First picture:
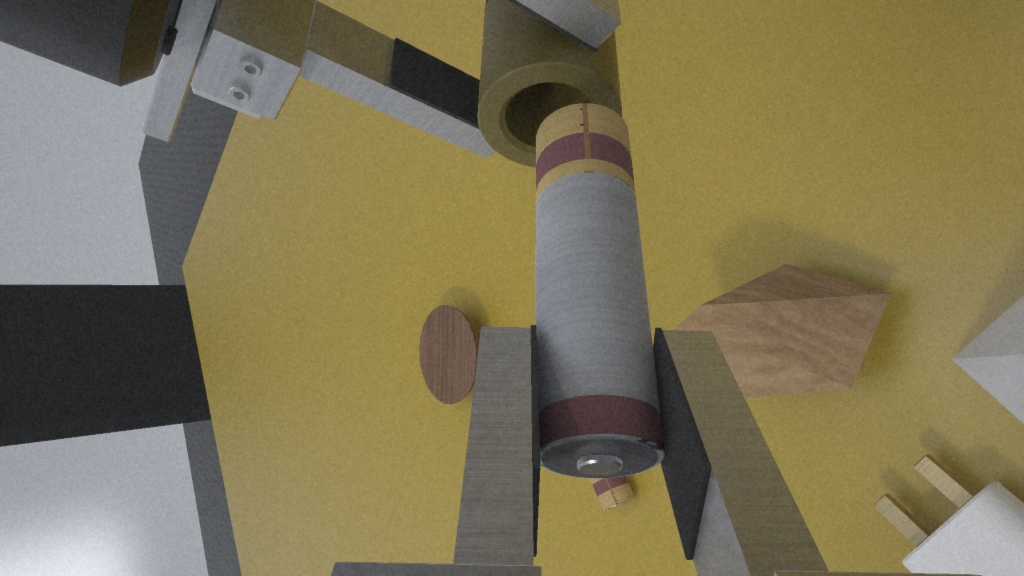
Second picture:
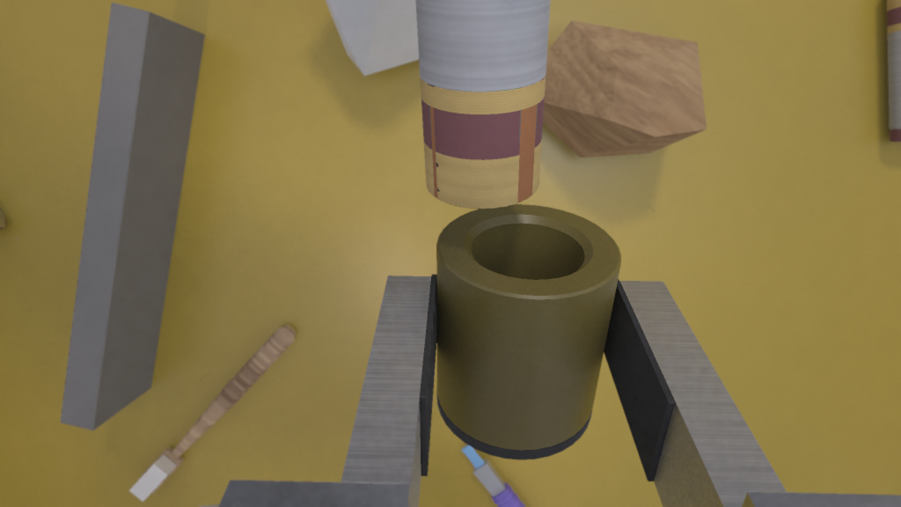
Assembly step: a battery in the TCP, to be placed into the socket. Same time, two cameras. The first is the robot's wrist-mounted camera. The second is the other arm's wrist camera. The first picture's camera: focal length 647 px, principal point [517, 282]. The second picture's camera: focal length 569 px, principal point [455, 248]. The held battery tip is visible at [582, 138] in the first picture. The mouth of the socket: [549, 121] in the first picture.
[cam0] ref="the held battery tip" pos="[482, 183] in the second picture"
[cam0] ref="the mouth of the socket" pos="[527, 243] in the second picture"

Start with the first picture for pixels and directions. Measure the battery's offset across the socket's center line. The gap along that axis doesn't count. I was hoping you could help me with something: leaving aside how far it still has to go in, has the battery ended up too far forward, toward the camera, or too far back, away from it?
forward
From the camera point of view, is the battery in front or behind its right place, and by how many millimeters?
In front, 5.0 mm
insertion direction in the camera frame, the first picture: [0.02, -0.85, 0.52]
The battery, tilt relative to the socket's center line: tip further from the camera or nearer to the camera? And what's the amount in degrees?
3° further
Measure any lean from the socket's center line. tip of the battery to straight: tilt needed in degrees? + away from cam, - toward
-3°
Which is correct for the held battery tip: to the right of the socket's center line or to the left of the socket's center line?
right
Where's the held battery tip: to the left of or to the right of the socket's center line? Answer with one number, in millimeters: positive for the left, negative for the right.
-6.6
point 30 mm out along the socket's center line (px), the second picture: [545, 61]
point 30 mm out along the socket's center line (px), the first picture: [550, 236]
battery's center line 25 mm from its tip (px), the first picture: [587, 237]
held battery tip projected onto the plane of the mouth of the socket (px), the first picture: [580, 102]
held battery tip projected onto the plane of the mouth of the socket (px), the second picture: [480, 237]
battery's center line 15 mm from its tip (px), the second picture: [482, 92]
